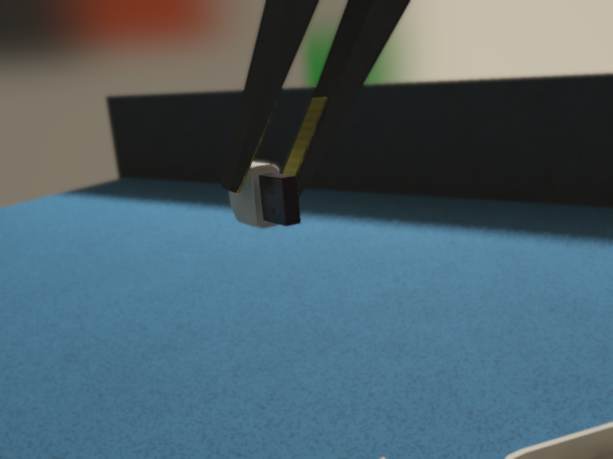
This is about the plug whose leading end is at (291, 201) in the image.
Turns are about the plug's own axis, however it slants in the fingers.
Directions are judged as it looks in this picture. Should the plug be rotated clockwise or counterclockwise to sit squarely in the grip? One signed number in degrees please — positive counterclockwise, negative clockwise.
-30

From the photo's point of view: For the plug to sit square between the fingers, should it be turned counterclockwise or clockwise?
clockwise
